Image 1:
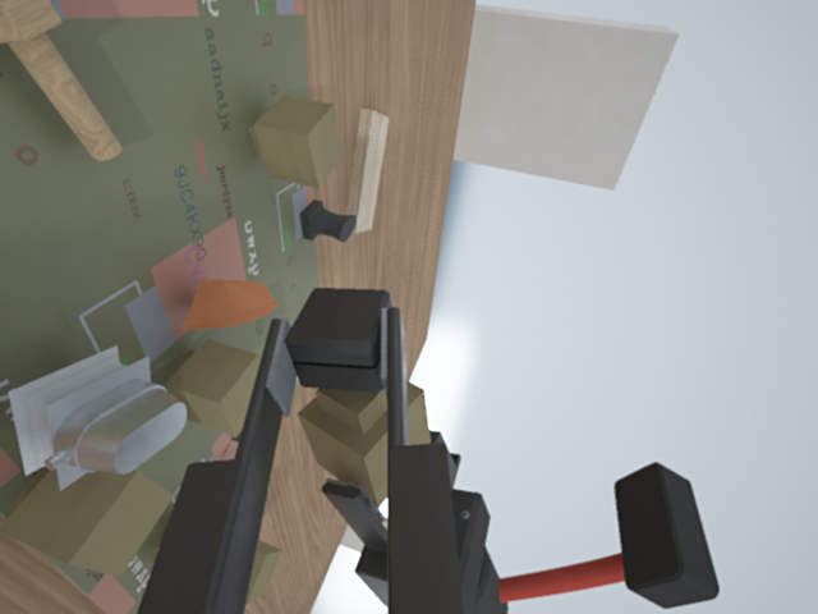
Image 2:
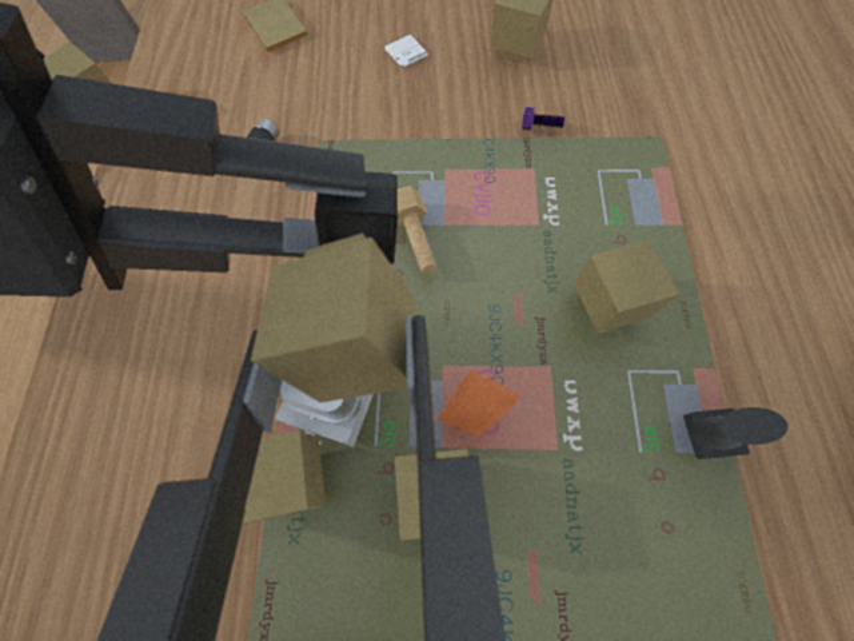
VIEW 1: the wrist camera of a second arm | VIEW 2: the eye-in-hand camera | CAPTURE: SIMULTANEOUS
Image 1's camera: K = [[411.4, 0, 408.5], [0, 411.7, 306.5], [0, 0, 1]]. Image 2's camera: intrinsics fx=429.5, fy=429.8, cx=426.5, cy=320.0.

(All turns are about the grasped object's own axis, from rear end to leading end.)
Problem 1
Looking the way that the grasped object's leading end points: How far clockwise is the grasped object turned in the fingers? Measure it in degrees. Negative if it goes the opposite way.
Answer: -17.3
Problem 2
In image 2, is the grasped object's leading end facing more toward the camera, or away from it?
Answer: Away
